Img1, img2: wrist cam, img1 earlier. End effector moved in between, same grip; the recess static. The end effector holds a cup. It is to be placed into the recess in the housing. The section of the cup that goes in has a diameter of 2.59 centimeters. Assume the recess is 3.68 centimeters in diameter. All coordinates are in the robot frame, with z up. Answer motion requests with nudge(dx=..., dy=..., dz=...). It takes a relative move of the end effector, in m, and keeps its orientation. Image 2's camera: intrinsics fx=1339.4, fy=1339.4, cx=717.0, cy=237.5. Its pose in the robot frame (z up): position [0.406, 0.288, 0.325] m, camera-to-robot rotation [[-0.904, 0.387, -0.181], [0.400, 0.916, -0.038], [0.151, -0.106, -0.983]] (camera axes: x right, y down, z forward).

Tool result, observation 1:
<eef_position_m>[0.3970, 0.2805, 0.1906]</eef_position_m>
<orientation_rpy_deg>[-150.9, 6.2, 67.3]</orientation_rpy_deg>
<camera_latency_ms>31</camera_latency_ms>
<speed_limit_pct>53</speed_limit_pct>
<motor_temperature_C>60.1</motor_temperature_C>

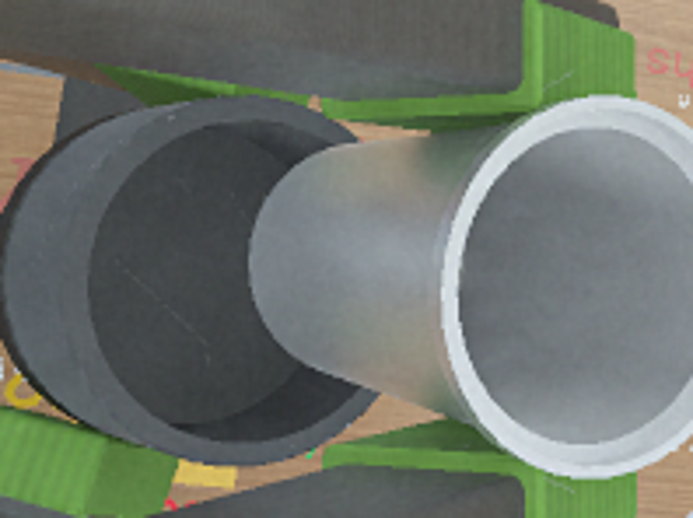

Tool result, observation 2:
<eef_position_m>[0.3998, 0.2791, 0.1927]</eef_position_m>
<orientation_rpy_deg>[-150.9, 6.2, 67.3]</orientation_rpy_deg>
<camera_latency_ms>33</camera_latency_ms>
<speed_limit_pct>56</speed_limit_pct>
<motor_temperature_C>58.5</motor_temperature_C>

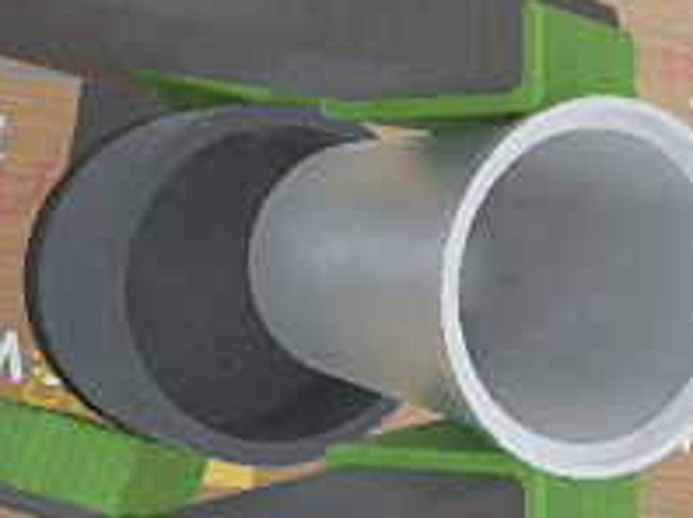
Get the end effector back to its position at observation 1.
nudge(dx=-0.0028, dy=0.0014, dz=-0.0021)
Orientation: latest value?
[-150.9, 6.2, 67.3]
